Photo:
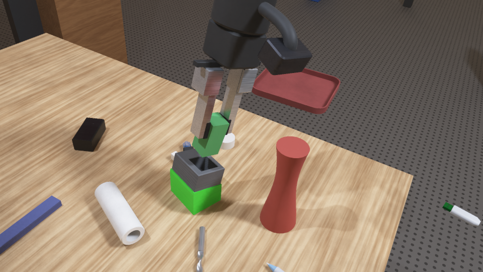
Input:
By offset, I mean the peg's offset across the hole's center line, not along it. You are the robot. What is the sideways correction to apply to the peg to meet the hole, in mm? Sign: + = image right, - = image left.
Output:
+2.8 mm

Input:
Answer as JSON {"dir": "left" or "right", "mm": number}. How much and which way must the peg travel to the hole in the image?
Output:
{"dir": "right", "mm": 2.8}

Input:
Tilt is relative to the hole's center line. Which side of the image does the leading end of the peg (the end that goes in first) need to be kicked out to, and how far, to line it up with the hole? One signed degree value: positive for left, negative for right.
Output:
-4°

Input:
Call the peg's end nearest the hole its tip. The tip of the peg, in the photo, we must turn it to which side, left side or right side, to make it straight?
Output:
right

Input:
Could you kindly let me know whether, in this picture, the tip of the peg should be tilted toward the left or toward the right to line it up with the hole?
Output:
The tip should be tilted toward the right.

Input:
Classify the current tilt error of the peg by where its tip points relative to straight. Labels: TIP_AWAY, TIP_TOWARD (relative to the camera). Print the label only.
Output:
TIP_AWAY
